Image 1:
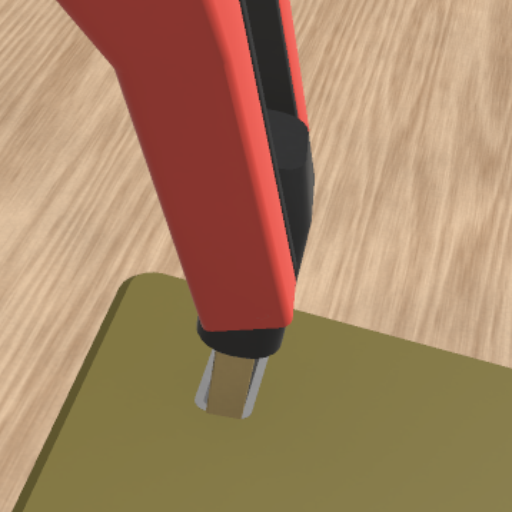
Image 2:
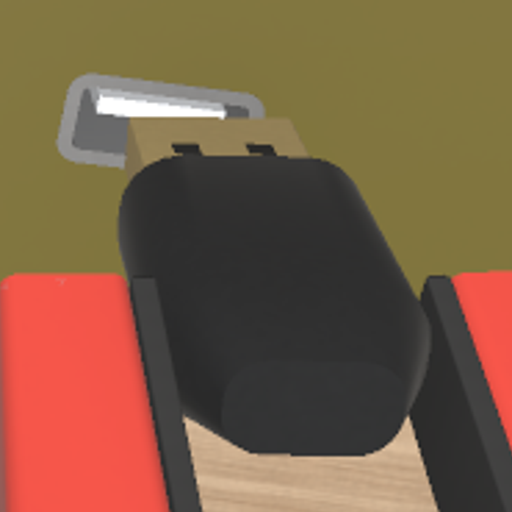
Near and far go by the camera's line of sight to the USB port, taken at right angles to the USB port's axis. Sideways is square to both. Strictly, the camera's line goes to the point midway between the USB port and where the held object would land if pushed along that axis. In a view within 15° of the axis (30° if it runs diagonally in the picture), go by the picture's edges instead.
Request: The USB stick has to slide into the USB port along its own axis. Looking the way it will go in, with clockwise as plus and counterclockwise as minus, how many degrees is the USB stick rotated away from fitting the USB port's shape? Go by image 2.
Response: -7.4°
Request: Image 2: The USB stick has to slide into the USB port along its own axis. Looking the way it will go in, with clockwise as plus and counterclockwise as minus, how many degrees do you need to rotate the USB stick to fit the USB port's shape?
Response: +7.4°
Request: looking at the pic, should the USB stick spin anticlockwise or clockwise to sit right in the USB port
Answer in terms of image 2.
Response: clockwise
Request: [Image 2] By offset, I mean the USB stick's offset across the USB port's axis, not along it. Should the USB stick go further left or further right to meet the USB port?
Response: left
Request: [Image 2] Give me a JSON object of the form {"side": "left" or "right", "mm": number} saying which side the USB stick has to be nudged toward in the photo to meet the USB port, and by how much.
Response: {"side": "left", "mm": 2.8}
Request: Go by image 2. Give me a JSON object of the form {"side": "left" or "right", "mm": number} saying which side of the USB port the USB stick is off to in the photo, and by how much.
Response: {"side": "right", "mm": 2.8}
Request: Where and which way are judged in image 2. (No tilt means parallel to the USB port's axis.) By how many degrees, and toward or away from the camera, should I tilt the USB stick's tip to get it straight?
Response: 2.0 degrees, toward the camera.
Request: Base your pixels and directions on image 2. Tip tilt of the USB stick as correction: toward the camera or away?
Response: As correction, the tip should be tilted 2.0° toward the camera.
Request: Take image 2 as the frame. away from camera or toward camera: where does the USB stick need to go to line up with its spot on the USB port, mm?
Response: toward camera, 1.8 mm
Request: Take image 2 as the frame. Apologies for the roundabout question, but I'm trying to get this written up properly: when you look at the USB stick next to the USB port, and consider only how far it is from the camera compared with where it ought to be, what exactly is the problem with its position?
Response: It's too far from the camera
